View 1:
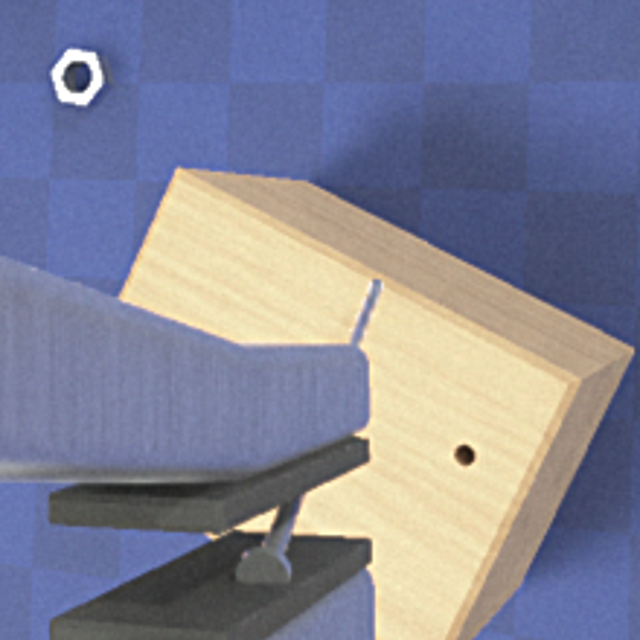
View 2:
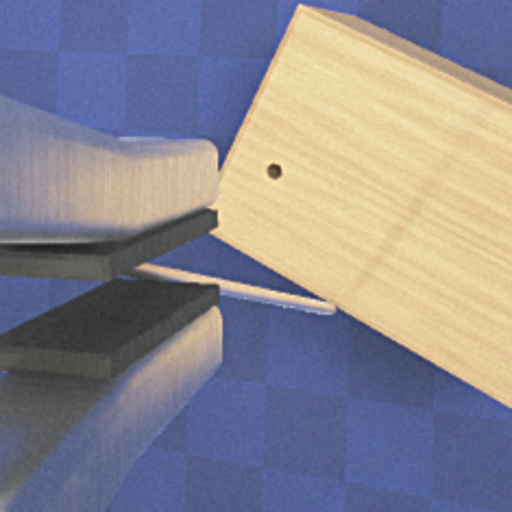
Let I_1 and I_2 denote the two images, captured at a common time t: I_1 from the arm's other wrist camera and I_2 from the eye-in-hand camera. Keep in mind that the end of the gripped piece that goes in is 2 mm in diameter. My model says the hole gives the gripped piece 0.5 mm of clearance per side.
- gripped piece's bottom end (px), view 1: (379, 279)
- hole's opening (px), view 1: (464, 455)
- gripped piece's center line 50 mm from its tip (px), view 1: (321, 427)
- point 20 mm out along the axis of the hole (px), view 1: (424, 479)
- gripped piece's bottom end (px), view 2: (335, 310)
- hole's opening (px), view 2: (274, 171)
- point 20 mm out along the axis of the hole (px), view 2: (242, 183)
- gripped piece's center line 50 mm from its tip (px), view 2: (197, 282)
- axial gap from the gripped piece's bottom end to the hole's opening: 2 mm
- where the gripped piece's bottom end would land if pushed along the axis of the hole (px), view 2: (338, 307)
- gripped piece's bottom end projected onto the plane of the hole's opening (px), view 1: (383, 279)
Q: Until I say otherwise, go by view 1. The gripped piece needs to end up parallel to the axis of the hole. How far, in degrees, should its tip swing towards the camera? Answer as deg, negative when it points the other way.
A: 5
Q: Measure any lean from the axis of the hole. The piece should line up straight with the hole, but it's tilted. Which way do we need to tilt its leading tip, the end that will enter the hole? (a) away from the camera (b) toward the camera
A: b
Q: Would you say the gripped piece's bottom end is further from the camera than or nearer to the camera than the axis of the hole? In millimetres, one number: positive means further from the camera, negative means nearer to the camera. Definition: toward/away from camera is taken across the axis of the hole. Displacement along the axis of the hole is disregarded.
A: 3
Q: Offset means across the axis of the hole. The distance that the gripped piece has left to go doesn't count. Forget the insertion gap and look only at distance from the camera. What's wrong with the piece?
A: Too far from the camera.
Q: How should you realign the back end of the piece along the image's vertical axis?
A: Tilt it up
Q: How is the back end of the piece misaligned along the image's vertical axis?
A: Tilted down
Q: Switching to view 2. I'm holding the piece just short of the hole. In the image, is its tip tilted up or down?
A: Down
